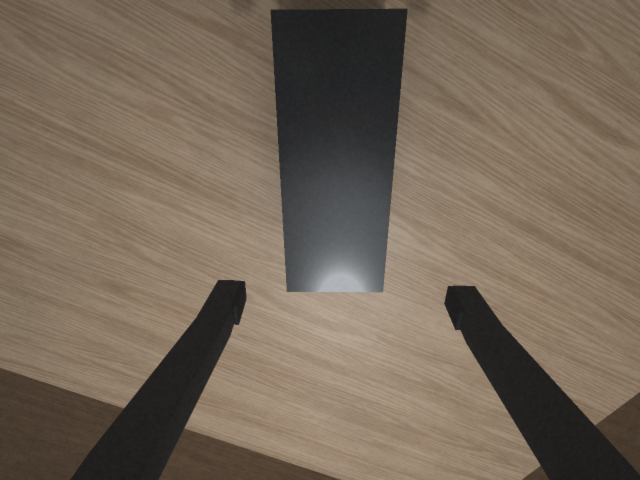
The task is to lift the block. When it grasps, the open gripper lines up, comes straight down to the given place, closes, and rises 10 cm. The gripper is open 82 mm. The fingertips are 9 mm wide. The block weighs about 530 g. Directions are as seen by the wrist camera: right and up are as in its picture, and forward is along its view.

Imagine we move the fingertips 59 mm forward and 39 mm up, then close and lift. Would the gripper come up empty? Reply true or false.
false
